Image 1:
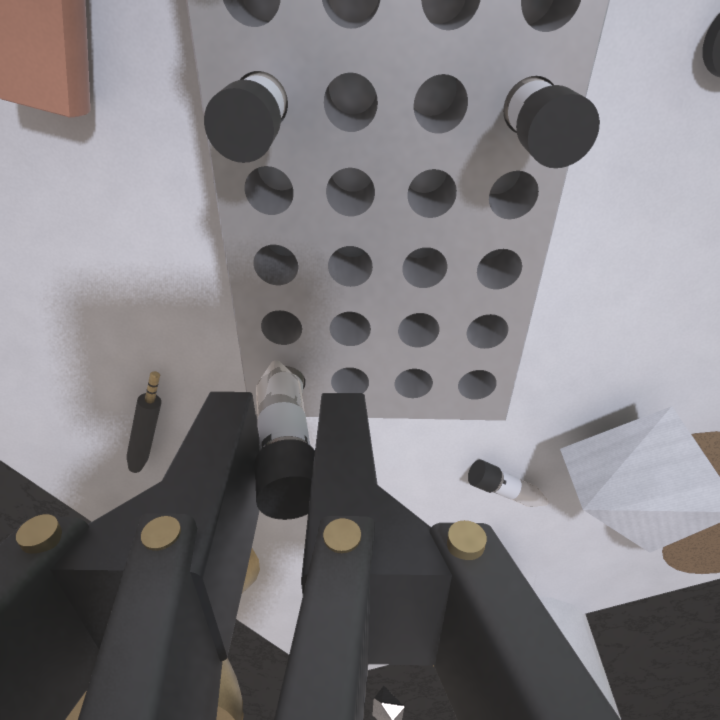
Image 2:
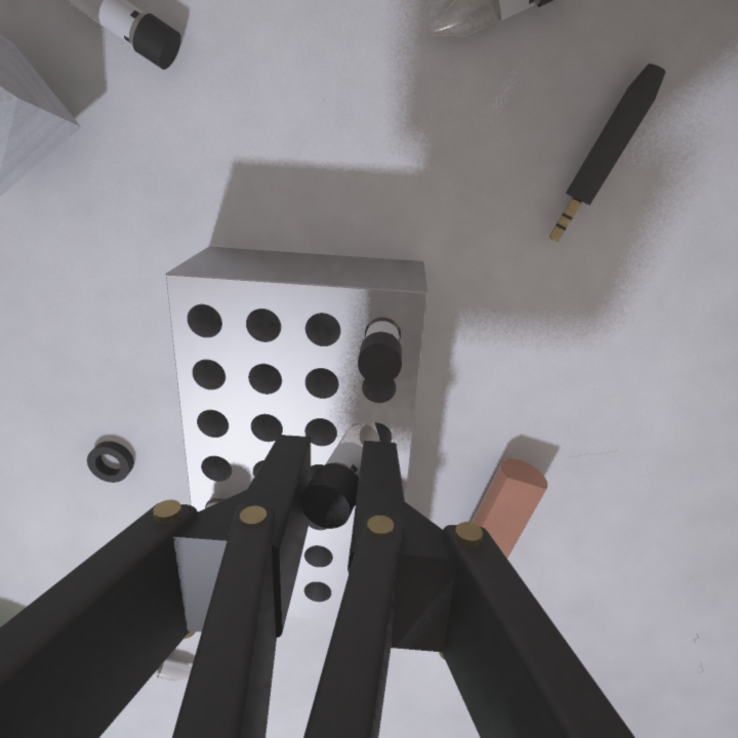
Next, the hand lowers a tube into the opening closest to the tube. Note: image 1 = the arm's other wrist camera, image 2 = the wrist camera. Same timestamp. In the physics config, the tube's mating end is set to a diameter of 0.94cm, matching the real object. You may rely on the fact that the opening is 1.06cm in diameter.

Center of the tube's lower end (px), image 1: (275, 364)
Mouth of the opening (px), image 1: (281, 328)
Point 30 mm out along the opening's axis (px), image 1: (262, 406)
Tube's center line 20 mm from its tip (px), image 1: (282, 426)
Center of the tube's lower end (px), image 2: (370, 423)
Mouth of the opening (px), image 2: (378, 387)
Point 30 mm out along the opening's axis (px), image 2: (373, 441)
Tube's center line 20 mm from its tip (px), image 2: (349, 462)
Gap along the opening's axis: 18.2 mm
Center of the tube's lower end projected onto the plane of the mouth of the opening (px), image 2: (374, 393)
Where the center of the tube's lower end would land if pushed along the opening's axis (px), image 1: (286, 321)
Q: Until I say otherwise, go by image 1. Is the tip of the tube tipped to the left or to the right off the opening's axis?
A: Left
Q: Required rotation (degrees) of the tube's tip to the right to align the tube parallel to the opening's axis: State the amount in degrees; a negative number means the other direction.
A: 12
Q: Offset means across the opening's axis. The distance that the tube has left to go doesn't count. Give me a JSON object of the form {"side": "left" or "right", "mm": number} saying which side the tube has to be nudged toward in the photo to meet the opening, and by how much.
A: {"side": "left", "mm": 0.7}
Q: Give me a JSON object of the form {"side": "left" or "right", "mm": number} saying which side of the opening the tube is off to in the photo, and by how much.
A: {"side": "right", "mm": 0.7}
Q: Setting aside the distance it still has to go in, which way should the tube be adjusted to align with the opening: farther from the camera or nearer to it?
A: Farther
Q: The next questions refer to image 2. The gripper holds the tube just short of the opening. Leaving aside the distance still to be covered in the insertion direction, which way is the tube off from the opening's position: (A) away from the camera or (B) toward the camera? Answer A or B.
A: A
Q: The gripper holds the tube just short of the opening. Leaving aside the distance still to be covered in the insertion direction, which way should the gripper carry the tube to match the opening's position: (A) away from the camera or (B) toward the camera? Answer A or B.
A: B
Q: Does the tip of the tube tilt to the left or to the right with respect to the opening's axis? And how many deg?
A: 12 degrees right
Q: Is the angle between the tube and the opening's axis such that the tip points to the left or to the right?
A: Right
